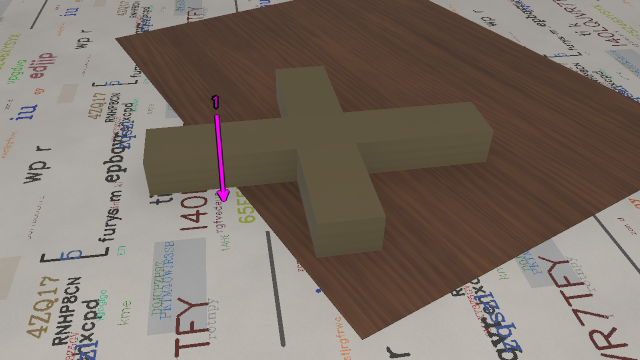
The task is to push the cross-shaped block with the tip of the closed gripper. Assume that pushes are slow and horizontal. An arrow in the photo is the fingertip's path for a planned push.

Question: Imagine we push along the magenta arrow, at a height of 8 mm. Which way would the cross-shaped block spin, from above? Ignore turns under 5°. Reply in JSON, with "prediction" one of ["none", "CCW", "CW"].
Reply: {"prediction": "CCW"}
